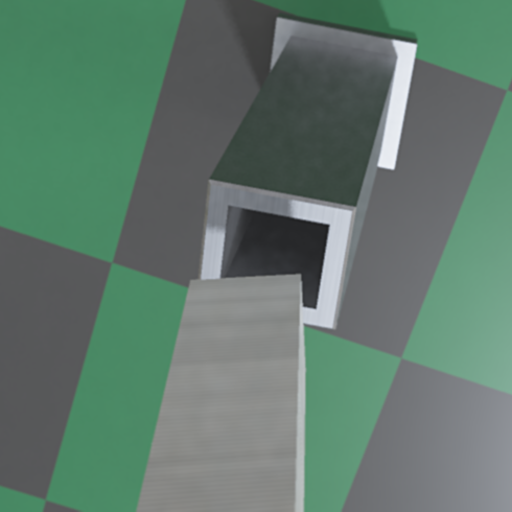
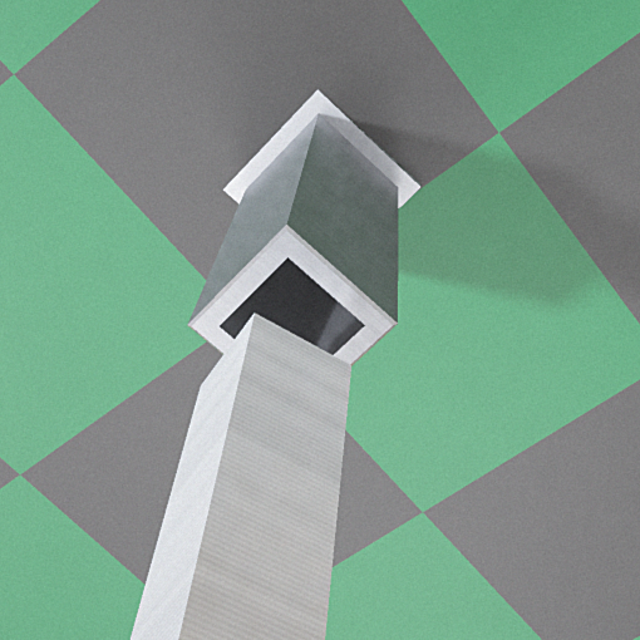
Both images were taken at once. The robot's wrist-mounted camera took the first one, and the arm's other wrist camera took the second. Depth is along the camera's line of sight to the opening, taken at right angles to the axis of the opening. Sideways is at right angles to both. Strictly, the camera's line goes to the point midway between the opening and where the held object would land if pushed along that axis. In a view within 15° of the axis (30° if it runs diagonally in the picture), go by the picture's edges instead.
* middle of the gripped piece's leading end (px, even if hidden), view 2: (275, 372)
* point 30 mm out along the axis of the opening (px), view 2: (260, 469)
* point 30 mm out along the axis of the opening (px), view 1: (208, 424)

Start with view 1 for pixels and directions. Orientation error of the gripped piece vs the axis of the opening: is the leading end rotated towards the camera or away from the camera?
away

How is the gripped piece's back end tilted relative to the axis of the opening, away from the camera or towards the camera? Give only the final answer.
towards
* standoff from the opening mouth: 12 mm
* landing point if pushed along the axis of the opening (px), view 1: (272, 263)
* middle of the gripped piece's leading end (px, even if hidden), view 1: (249, 322)
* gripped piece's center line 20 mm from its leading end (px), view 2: (249, 513)
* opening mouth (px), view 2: (291, 325)

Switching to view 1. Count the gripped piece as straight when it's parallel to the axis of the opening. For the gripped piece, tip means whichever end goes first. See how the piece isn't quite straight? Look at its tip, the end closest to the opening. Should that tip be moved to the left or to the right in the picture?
Right

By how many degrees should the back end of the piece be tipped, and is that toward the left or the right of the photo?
7°, toward the left.

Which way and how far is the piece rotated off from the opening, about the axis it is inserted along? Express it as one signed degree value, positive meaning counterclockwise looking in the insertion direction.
+10°

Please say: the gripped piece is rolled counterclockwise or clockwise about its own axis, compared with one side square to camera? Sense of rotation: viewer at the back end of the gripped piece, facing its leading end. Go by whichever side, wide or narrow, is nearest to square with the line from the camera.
counterclockwise
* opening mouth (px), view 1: (273, 258)

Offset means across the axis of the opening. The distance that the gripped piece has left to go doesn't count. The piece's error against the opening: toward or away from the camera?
Away

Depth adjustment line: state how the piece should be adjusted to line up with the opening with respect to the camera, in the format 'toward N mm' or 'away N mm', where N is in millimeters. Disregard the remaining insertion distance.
toward 1 mm
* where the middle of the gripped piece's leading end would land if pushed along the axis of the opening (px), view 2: (287, 322)
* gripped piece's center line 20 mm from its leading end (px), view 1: (237, 430)
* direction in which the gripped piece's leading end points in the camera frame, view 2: [0.06, -0.57, 0.82]

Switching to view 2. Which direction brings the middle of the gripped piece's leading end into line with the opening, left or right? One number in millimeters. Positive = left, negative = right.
-1

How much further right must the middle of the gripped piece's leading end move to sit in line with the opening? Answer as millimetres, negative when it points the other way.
+1

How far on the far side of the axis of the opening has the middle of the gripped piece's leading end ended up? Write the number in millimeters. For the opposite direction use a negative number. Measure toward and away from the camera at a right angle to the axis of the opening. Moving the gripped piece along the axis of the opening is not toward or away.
0

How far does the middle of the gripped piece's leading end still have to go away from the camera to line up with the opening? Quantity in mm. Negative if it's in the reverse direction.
0
